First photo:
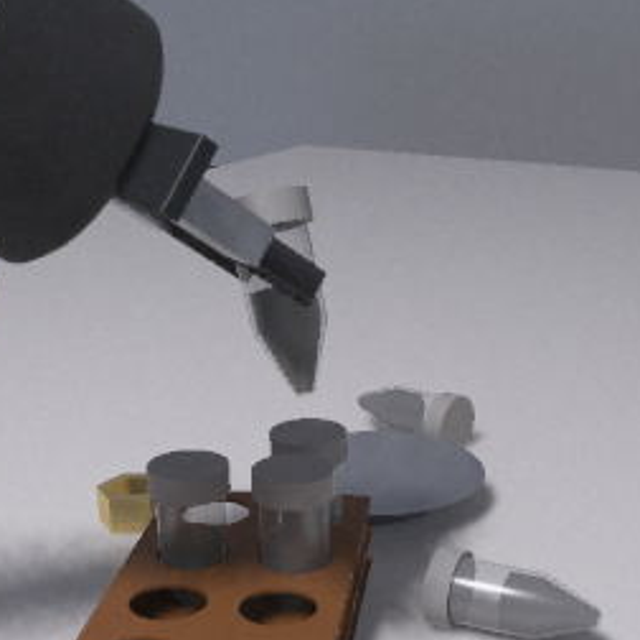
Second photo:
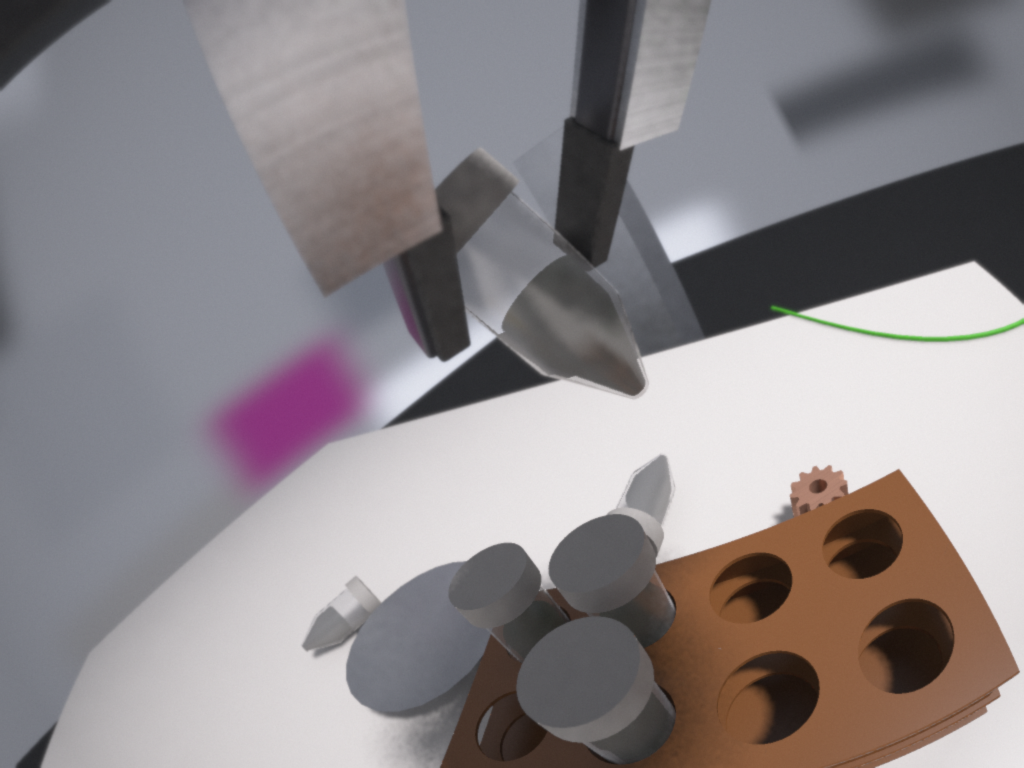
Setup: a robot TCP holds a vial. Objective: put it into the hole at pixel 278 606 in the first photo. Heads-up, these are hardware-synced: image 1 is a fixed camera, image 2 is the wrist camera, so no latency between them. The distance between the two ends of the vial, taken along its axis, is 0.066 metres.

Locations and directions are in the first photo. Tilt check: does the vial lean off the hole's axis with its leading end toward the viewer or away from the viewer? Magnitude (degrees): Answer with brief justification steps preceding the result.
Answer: If it were straight, the vial would be seen about 71° from end-on
It's seen about 88° from end-on
Its upper end leans 88 - 71 = 17° away from the viewer, so its leading end points toward the viewer
=> 17° toward

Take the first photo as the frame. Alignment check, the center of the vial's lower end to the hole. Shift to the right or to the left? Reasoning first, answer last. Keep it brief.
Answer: Leading end at (305, 394), hole at (278, 606)
Gap along the axis ≈ 75.4 mm
Pushed straight in, it lands at (310, 594)
Its miss has a component of 32.6 px to the right
Scale that way ≈ 2.8 px/mm
Offset = 32.6 / 2.8 = 11.6 mm
=> Left

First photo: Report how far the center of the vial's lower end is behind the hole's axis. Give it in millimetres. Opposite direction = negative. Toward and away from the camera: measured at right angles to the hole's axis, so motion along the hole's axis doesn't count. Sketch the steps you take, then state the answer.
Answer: The first photo: leading end at (305, 394), hole at (278, 606)
The second photo: leading end at (638, 388), hole at (750, 586)
Let g be the gap along the axis, d the offset away from the first photo's camera, and s the offset to the right in the first photo
s ≈ 11.6 mm
In the first photo it looks 70.3 mm out along the axis: 0.88 g + 0.47 d - 0.01 s = 70.3
In the second photo it looks -9.5 mm across the axis (right is positive): -0.99 d - 0.11 s = -9.5
Solving: g = 75.6 mm, d = 8.3 mm
=> 8.3
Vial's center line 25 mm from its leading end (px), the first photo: (289, 320)
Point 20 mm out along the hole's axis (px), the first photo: (276, 555)
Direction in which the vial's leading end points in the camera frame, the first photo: [0.22, 0.96, 0.15]
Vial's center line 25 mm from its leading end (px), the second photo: (571, 324)
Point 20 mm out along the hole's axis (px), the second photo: (739, 548)
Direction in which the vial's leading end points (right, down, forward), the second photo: [0.74, 0.58, 0.34]
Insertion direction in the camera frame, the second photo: [0.50, 0.83, 0.24]
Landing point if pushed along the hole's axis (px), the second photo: (717, 572)

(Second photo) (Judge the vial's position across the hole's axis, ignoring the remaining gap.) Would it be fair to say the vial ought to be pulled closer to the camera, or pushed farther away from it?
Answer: pulled

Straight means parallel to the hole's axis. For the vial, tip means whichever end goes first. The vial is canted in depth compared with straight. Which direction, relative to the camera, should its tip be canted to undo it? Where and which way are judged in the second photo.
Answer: Toward the camera

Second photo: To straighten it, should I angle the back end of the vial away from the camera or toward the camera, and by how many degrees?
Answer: Away from the camera, 13 degrees
